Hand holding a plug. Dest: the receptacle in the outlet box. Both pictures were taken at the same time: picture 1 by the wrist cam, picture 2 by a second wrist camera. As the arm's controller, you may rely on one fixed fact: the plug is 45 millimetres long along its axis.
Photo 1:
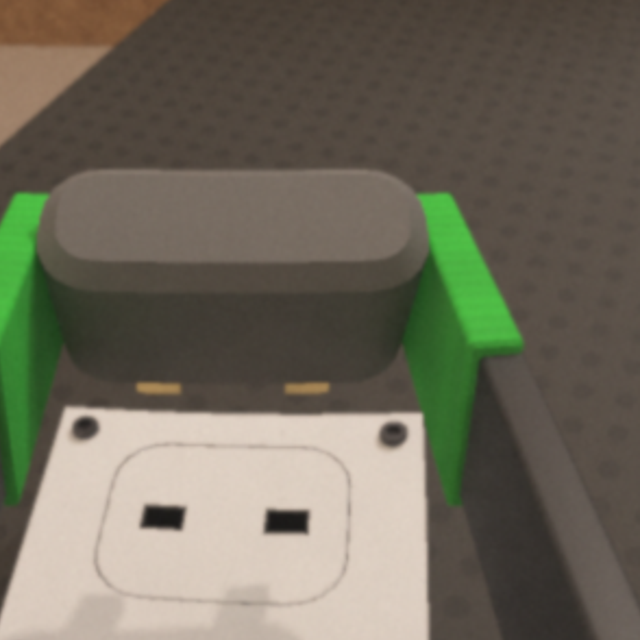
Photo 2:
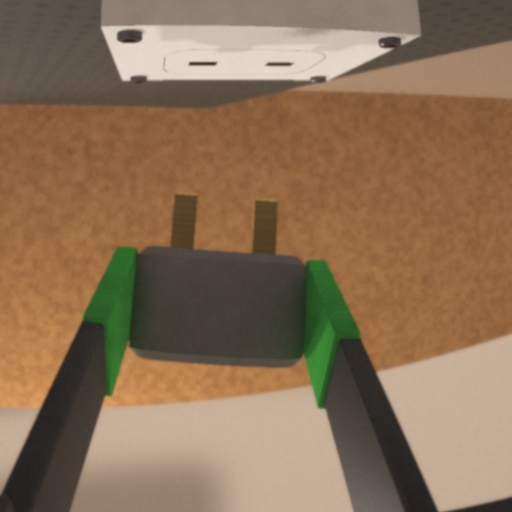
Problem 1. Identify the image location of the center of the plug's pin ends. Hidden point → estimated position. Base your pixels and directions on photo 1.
[232, 382]
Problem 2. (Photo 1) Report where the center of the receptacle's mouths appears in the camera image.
[224, 520]
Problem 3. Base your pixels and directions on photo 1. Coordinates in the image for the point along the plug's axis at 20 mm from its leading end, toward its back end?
[232, 321]
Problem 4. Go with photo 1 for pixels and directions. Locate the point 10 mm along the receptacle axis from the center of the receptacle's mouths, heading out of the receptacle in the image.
[218, 488]
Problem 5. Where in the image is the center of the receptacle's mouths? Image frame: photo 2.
[241, 63]
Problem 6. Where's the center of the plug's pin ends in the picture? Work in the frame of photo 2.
[226, 197]
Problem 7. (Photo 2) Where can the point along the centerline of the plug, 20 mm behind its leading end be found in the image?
[221, 269]
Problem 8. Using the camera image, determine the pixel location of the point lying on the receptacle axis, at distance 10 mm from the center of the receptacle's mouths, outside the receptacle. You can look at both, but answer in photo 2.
[242, 98]
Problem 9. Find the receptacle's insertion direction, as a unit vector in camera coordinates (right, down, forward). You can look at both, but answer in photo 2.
[-0.02, -1.00, 0.03]
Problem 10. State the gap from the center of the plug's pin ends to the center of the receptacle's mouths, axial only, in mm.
37.4
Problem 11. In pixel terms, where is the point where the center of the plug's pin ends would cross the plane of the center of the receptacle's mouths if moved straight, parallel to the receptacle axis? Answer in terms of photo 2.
[223, 64]
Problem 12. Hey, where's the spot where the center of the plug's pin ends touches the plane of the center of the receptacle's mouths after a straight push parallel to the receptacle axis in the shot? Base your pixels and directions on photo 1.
[254, 518]
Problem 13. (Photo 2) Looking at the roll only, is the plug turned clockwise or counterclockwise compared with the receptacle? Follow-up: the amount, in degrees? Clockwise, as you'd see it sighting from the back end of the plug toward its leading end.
5.5° counterclockwise
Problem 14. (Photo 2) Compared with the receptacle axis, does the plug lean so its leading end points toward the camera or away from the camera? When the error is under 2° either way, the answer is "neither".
away
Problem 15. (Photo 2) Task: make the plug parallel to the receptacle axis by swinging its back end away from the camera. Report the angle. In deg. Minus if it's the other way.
17.5
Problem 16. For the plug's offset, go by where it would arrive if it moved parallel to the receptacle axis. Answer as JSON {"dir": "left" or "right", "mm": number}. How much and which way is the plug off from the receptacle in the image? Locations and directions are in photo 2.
{"dir": "left", "mm": 5.3}
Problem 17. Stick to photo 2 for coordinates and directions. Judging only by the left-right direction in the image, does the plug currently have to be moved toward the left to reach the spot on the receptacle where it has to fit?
No
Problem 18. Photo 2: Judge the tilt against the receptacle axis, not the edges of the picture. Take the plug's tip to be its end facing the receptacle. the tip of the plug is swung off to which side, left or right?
right
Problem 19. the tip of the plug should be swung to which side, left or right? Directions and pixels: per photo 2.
left
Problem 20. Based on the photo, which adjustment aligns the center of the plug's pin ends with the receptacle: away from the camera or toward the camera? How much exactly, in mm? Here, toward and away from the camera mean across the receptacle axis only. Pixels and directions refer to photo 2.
0.3 mm away
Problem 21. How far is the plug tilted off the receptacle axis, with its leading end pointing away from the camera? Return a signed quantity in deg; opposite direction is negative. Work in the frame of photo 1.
17.8
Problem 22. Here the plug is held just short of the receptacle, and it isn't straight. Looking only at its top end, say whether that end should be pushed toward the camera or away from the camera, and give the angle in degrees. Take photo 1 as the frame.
Away from the camera, 17.8°
